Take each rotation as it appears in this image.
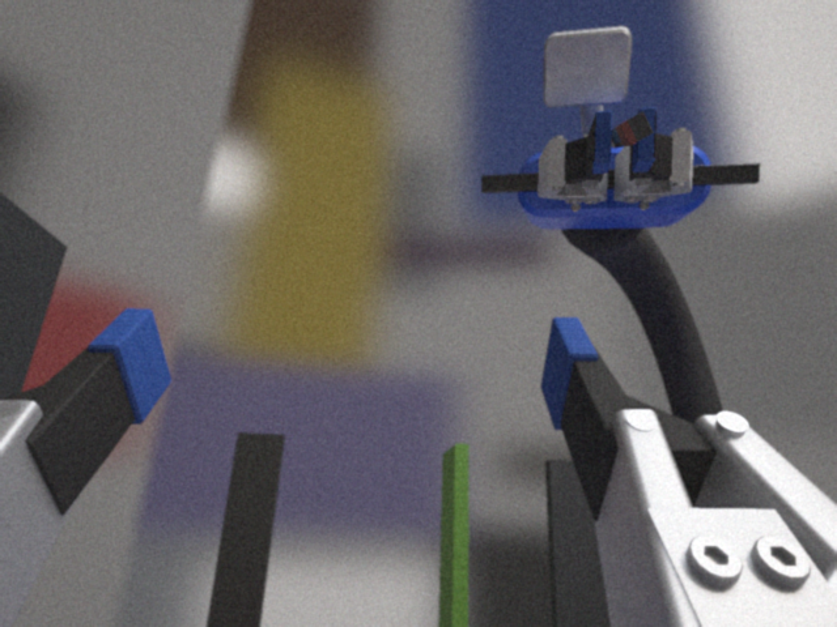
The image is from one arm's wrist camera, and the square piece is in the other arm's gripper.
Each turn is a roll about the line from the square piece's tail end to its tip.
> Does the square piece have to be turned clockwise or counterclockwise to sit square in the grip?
Clockwise
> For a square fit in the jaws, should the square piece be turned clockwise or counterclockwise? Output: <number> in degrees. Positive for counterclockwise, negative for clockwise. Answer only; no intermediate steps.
-27
